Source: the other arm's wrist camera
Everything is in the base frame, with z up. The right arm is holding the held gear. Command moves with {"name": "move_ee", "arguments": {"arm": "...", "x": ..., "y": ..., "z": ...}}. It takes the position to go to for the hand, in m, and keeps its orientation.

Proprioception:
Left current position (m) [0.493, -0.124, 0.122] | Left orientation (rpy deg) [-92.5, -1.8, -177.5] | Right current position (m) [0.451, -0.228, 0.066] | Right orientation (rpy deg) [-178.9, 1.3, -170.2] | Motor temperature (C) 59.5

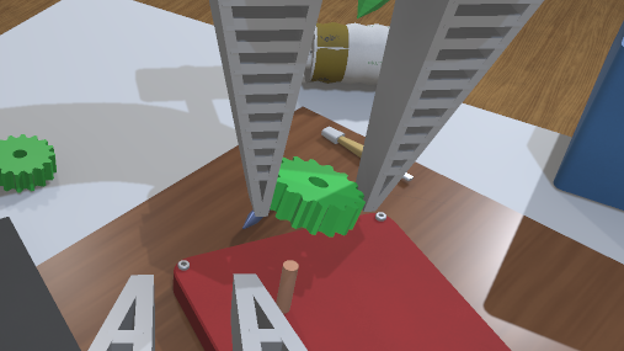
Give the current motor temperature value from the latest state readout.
59.5 C
